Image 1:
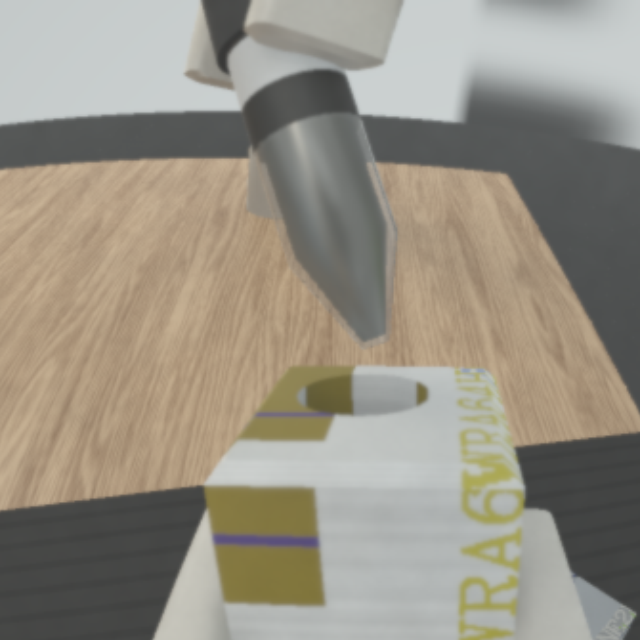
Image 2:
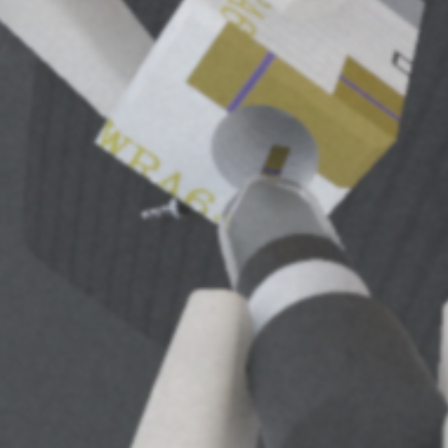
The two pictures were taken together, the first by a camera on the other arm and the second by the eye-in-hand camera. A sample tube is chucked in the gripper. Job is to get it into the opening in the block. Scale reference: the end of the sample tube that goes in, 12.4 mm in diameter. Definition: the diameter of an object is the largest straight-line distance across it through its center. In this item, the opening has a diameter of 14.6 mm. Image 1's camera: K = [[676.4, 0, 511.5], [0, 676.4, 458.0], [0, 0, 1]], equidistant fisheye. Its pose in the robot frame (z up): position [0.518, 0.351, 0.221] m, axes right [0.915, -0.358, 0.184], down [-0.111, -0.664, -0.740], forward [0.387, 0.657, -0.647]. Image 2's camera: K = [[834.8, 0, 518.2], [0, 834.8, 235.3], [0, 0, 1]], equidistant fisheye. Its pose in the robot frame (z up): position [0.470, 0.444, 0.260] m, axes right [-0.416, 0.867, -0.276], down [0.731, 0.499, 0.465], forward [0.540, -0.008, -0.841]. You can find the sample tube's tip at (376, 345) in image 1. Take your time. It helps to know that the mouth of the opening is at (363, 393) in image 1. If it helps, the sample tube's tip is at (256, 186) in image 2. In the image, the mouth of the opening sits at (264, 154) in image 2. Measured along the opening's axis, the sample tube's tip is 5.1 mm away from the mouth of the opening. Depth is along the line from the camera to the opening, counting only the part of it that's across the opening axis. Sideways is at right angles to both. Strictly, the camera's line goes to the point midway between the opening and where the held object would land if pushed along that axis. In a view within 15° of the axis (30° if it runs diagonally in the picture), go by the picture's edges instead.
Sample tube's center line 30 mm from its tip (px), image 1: (295, 98)
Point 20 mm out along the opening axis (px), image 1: (364, 207)
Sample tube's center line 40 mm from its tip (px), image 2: (334, 379)
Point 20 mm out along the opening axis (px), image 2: (224, 249)
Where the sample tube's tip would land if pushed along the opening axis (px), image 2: (265, 165)
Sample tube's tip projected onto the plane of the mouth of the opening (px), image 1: (376, 390)

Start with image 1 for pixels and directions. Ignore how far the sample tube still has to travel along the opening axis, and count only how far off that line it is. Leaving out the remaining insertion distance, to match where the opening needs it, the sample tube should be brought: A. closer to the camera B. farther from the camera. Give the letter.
A

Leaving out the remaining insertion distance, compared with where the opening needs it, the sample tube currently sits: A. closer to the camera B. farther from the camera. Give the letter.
B

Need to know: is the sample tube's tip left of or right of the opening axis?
Right

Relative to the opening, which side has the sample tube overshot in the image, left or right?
Right

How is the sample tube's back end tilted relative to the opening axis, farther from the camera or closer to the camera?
Farther

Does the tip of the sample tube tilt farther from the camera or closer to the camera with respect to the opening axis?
Closer

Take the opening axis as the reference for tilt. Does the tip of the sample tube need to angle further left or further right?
Further left

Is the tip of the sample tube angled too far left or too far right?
Too far right

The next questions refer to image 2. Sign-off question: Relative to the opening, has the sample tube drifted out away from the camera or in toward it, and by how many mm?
Out away from the camera, 1.5 mm
